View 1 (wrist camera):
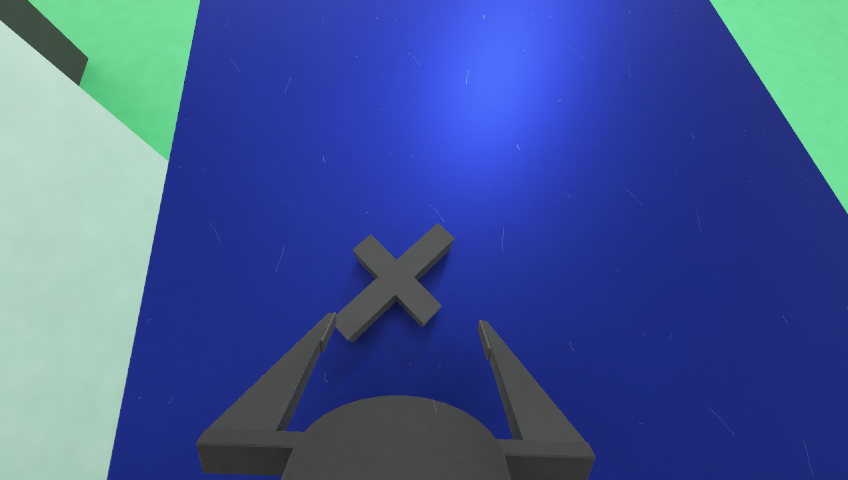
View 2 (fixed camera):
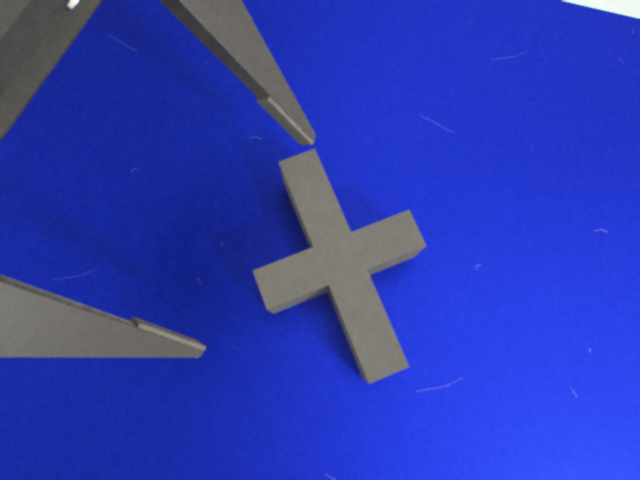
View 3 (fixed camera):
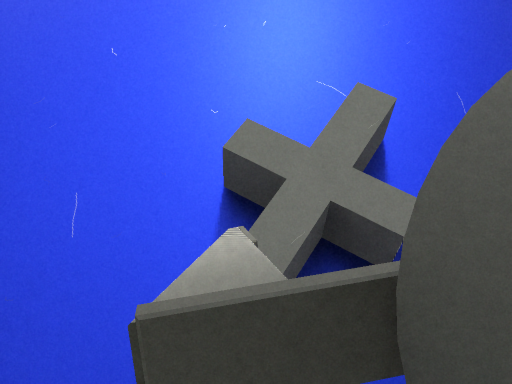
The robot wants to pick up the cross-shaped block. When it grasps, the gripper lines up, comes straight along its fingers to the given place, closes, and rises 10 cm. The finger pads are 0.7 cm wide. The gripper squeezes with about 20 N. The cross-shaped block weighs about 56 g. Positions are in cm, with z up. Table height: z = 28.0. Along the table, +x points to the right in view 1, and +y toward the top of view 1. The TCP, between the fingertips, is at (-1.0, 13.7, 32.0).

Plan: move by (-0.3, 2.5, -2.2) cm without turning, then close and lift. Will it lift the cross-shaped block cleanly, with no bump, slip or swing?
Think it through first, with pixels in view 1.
Open fingertips: (341, 284) and (465, 291)
Their height above the table: 1.8 cm
Way in: clear.
The fingers overlap it by 1.1 cm from their tips.
They meet a corner or a slope.
That's too steep for friction to hold.
Answer: No
